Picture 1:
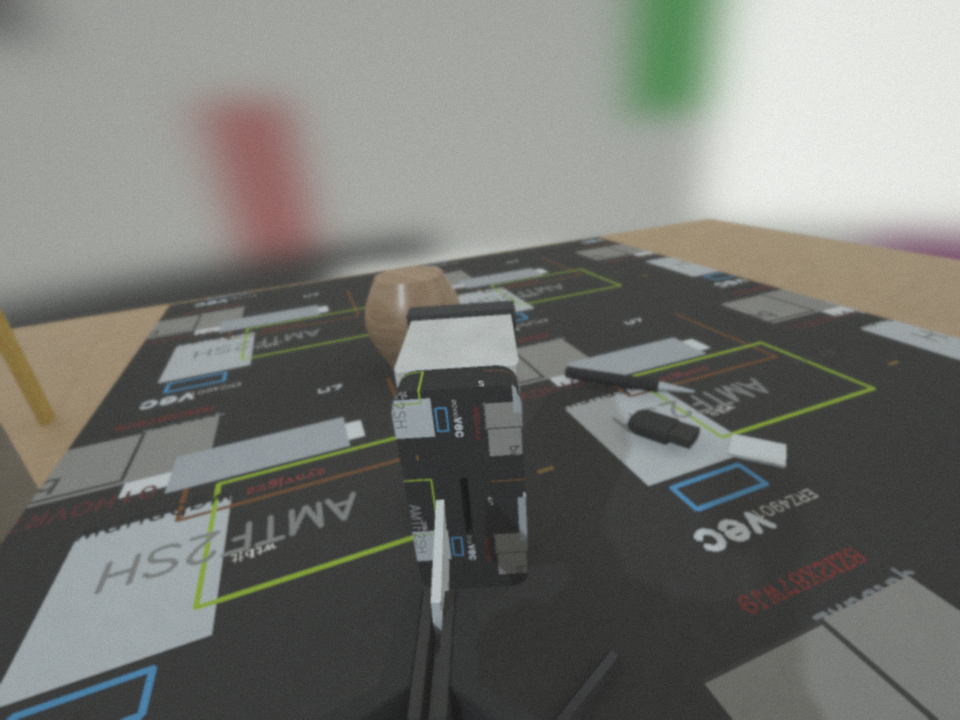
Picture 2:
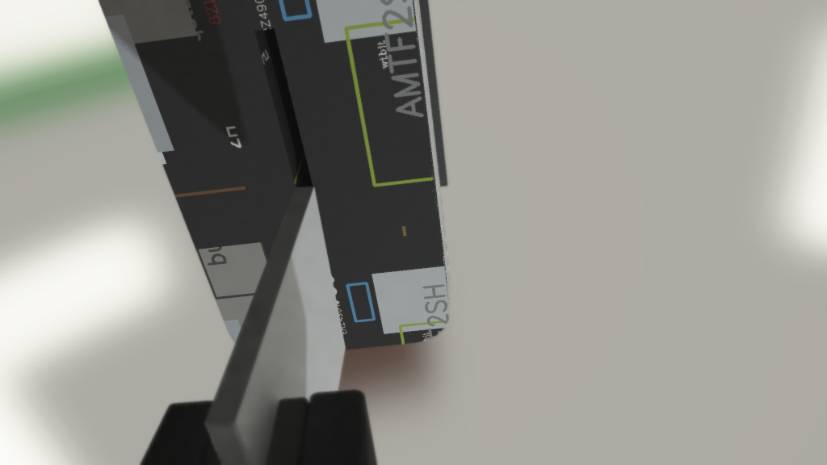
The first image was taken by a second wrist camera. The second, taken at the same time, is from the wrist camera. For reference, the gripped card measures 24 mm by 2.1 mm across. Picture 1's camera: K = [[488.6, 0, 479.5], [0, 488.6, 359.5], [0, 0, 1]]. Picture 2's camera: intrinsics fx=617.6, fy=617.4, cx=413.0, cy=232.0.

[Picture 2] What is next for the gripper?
Swing the gripped card's tail end 2° to the right, pivoting on its leading end. Turn it 2° anticlockwise, as seen from its tail end. Move the gripped card 9.6 mm to the left and 7.9 mm nearer to the camera. Then guide it straight in.
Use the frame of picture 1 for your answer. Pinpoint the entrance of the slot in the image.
(466, 507)
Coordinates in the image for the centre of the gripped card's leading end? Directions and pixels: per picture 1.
(442, 532)
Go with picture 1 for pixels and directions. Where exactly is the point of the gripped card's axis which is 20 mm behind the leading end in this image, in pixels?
(441, 593)
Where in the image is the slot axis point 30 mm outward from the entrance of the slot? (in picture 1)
(464, 582)
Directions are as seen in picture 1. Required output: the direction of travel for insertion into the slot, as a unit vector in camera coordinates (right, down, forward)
[0.00, -0.42, 0.91]
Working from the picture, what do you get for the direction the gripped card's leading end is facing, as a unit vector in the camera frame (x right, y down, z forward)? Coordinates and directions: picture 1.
[-0.05, -0.42, 0.90]
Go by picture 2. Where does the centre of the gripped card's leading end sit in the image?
(322, 273)
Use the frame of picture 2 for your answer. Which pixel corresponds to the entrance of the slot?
(286, 117)
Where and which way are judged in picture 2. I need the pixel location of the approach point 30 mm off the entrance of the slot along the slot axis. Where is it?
(239, 236)
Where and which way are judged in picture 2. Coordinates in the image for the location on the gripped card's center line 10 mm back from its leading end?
(308, 330)
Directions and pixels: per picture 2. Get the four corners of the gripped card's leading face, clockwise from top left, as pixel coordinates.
(295, 186), (314, 185), (345, 346), (329, 346)
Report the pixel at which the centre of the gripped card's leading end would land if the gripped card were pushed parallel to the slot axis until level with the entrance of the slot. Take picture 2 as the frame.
(338, 182)
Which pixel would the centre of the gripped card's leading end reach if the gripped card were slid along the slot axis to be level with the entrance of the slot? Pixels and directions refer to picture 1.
(447, 481)
